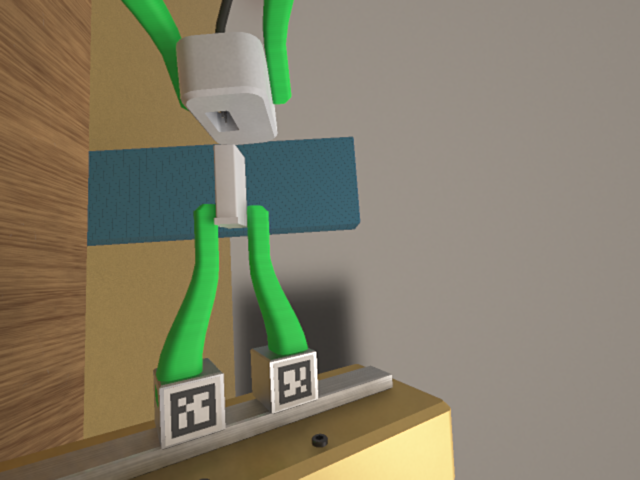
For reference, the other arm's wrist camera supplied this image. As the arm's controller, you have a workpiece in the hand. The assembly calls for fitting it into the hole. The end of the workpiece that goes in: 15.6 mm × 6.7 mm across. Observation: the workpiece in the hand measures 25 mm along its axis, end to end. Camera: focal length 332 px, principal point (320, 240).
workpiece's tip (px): (230, 151)
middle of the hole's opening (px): (223, 122)
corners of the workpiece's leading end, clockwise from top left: (212, 144), (234, 143), (244, 157), (226, 158)
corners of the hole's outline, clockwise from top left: (204, 112), (228, 110), (239, 130), (219, 132)
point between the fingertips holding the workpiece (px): (232, 205)
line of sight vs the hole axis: 68°
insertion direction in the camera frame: [-0.11, -0.99, 0.03]
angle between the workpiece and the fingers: 0°
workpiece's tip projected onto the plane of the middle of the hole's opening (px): (227, 128)
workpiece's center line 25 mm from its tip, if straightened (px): (237, 225)

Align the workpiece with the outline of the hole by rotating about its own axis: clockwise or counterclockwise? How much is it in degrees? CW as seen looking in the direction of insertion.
clockwise, 1°

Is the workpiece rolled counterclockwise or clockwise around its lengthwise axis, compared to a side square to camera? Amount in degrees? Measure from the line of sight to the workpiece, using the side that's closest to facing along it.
counterclockwise, 13°

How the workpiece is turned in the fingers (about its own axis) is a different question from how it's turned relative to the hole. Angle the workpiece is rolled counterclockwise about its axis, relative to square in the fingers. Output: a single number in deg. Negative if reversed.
30

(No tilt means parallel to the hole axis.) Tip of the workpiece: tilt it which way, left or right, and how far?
3° to the left

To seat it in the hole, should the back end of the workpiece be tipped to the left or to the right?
right

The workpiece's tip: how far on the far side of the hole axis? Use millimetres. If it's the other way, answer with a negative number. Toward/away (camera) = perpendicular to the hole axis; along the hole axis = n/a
5.4

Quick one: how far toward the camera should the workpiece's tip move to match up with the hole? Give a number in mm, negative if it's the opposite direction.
5.4
